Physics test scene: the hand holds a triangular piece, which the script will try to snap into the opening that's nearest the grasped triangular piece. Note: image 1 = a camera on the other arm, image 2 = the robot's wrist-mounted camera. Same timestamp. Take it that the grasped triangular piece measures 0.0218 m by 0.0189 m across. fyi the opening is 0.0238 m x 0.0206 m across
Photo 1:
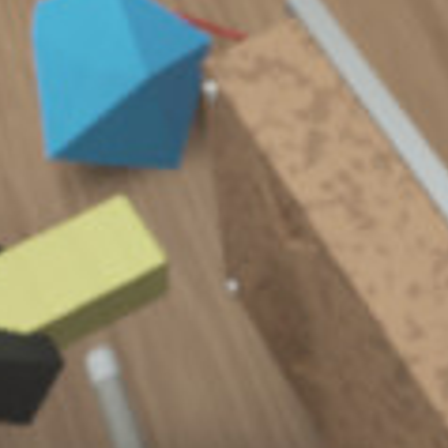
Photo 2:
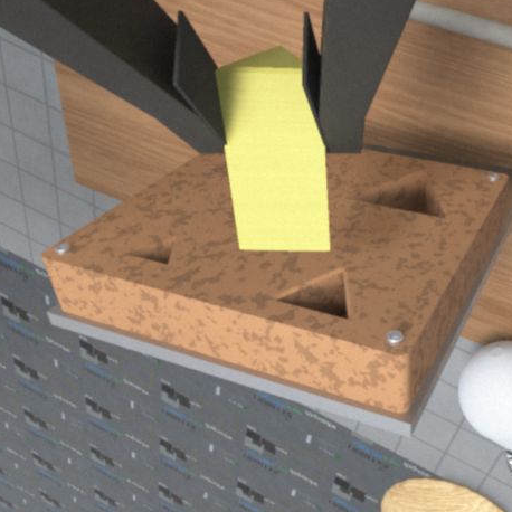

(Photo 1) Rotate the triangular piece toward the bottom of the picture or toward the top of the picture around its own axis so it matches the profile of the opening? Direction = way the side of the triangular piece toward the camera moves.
down
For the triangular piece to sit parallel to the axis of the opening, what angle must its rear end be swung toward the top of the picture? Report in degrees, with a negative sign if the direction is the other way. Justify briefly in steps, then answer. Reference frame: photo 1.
Tip at (154, 248)
30 mm back along its center line: (8, 323)
If it were straight, that would be at (9, 326)
The difference has a component of 3.1 px toward the top of the picture
At about 5.46 px/mm, that's 3.1 / 5.46 = 0.6 mm
Its rear end leans asin(0.6 / 30) = 1° that way, so its tip points toward the bottom of the picture
=> -1
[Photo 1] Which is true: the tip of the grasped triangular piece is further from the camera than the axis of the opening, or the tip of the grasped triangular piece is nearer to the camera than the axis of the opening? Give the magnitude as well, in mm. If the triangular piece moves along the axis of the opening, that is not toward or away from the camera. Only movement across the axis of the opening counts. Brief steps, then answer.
Photo 1: tip at (154, 248), opening at (283, 215)
Photo 2: tip at (289, 238), opening at (322, 293)
Let g be the gap along the axis, d the offset away from photo 1's camera, and s the offset downward in photo 1
s ≈ -6.3 mm
In photo 1 it looks 24.5 mm out along the axis: 0.98 g + 0.22 d = 24.5
In photo 2 it looks -7.0 mm across the axis (right is positive): 0.82 d - 0.57 s = -7.0
Solving: g = 27.9 mm, d = -12.9 mm
=> nearer, 12.9 mm
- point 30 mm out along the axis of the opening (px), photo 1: (153, 285)
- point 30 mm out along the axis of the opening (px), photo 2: (314, 205)
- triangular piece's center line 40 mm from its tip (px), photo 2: (274, 84)
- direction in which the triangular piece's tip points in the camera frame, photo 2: [-0.04, 0.83, 0.56]
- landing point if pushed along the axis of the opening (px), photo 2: (299, 323)
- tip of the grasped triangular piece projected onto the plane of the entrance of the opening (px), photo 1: (281, 180)
